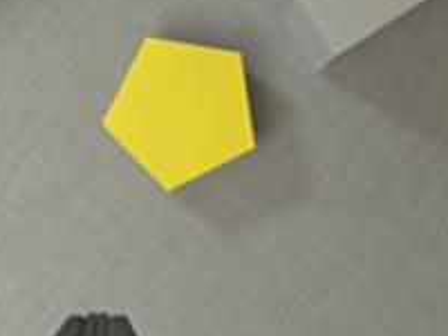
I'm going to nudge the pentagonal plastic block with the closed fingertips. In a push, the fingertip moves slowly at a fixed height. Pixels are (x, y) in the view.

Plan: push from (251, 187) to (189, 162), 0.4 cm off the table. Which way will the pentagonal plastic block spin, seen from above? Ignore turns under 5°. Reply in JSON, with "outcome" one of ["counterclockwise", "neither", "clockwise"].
{"outcome": "clockwise"}

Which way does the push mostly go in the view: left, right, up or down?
left
